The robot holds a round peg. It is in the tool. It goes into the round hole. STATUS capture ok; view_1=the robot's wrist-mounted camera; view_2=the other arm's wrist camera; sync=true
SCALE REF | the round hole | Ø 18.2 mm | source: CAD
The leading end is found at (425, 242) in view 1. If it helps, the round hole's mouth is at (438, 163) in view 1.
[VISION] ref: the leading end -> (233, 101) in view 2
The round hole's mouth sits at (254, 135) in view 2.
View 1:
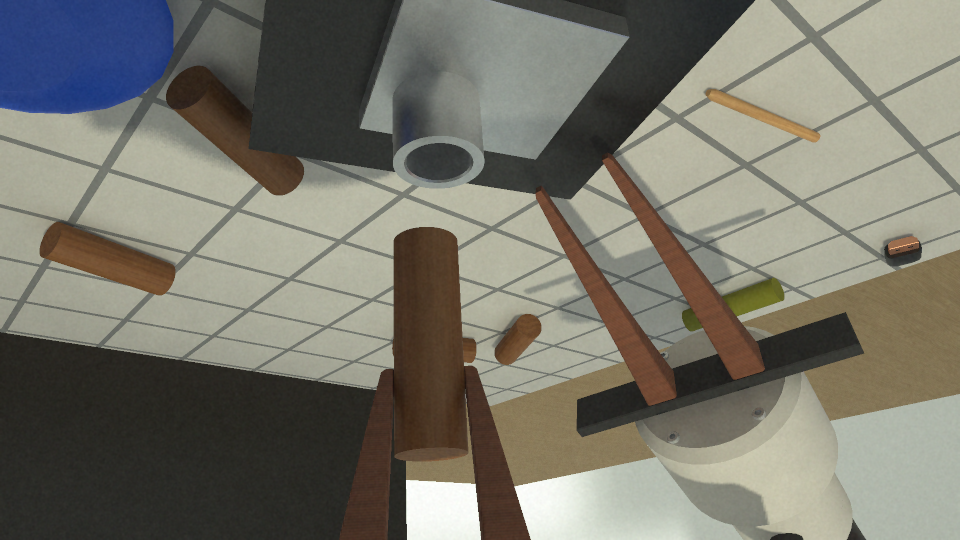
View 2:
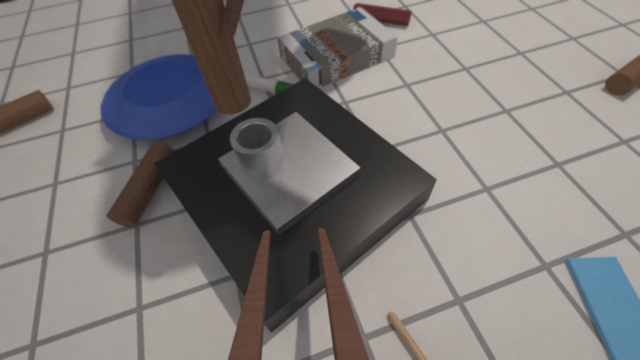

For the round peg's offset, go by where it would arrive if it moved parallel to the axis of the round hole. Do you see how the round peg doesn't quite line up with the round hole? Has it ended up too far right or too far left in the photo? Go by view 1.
It's ended up too far left.
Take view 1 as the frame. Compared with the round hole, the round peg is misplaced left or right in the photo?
Left
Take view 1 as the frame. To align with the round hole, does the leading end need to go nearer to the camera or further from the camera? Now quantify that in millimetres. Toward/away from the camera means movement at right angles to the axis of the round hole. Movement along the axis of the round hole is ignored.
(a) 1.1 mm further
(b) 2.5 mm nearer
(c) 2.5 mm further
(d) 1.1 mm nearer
b
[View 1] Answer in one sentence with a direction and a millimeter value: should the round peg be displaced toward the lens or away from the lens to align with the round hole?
It should be displaced 2.5 mm toward the lens.
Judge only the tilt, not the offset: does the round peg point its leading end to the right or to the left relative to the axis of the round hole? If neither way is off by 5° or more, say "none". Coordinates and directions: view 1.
none
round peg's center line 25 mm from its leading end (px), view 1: (428, 330)
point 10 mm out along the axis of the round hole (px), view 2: (249, 121)
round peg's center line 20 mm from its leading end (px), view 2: (220, 65)
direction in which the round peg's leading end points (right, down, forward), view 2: [0.05, 0.57, 0.82]
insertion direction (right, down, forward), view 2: [0.05, 0.57, 0.82]
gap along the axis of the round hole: 23.4 mm
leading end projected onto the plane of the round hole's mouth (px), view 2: (244, 135)
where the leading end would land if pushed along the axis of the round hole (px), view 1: (423, 169)
